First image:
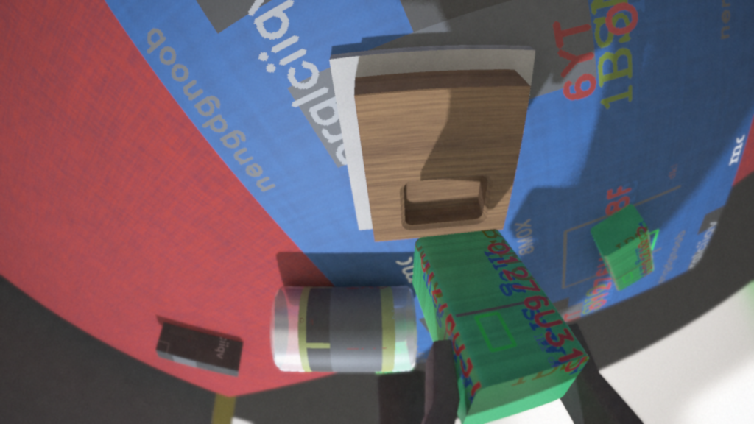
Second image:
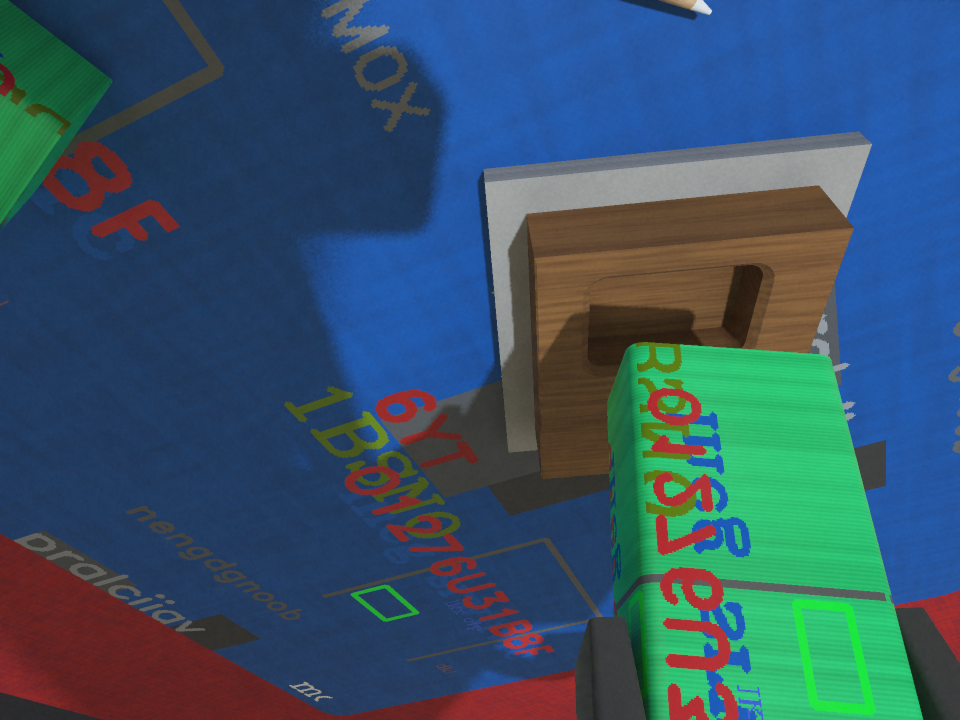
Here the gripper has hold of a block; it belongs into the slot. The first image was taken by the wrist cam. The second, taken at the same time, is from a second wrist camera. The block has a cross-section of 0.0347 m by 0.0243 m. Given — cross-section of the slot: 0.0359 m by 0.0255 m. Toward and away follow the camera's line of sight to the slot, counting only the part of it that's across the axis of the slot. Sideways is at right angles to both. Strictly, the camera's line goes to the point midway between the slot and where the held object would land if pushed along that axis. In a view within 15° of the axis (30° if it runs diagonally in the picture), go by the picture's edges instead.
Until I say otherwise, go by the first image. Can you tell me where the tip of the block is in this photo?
(456, 258)

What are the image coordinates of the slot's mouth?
(446, 204)

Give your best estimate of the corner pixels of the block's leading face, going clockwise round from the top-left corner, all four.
(415, 237), (500, 228), (490, 275), (411, 286)

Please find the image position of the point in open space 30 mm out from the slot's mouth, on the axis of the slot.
(460, 259)

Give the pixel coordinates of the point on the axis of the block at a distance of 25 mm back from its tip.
(479, 302)

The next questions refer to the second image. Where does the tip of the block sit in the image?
(710, 385)

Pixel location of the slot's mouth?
(672, 323)

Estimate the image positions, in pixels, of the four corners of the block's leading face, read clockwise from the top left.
(629, 340), (837, 355), (780, 422), (604, 409)

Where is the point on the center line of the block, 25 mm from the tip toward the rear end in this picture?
(728, 516)

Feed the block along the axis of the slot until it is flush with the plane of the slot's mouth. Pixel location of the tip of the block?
(676, 301)

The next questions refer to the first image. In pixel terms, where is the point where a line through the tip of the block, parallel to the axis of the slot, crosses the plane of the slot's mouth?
(445, 214)

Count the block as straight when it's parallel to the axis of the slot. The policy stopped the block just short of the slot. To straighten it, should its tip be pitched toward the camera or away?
Its tip should be pitched toward the camera.

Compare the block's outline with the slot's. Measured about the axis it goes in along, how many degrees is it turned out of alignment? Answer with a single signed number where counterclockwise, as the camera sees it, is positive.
-6 degrees

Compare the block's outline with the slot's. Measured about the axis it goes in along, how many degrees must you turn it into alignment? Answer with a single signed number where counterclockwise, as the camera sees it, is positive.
+6 degrees

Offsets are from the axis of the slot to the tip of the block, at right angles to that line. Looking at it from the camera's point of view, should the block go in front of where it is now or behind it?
front

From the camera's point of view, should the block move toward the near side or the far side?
Toward the near side.

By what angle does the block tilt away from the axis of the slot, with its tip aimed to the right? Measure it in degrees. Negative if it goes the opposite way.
-10

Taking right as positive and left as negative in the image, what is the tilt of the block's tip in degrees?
-10°

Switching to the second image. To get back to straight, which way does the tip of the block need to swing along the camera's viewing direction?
Away from the camera
